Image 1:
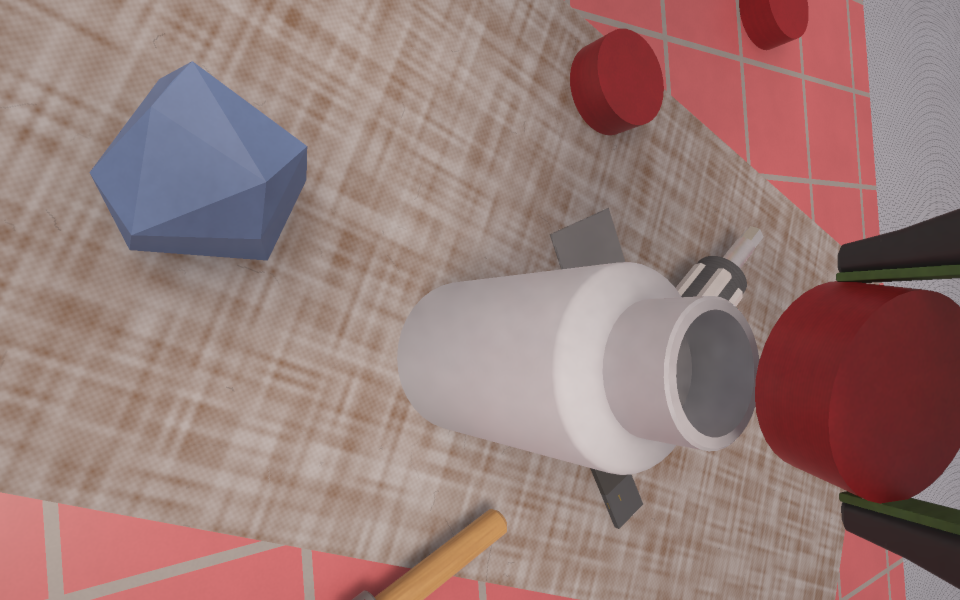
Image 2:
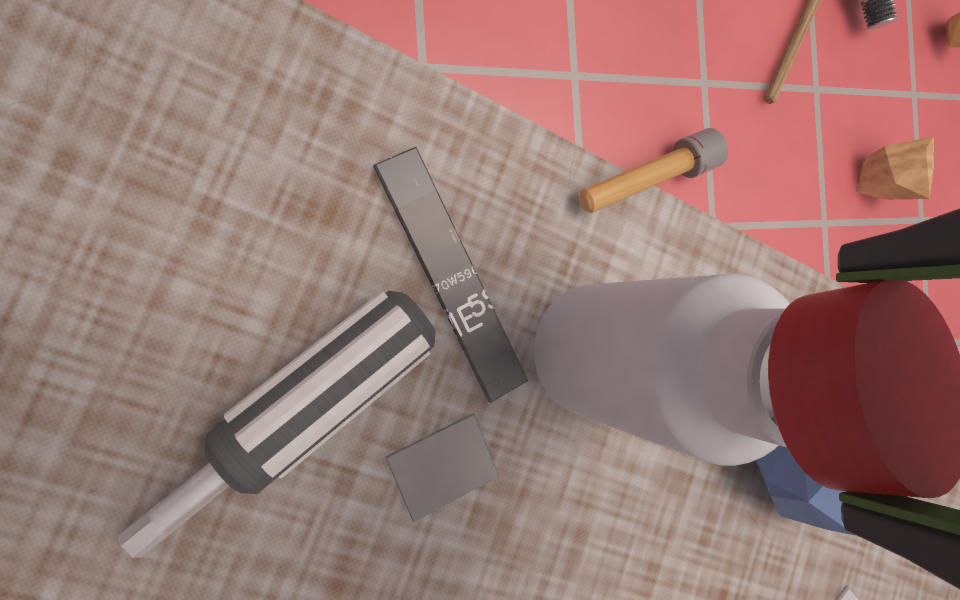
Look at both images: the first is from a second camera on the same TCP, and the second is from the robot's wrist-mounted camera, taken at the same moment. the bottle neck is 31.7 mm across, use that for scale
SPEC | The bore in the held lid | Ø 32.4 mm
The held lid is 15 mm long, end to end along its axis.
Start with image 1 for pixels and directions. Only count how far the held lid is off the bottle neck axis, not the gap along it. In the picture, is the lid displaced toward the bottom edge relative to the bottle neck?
No

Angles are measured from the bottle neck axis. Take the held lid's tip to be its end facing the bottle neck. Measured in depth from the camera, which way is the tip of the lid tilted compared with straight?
Away from the camera

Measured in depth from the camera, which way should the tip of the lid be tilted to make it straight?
Toward the camera

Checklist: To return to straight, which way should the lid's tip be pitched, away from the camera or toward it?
The tip should be pitched 11.7° toward the camera.

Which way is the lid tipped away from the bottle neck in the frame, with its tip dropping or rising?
rising

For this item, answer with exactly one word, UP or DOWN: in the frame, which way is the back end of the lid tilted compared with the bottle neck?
DOWN

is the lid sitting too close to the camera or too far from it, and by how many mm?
too far from the camera, 12 mm

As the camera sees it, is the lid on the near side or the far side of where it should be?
the far side

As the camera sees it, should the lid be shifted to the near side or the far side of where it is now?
the near side
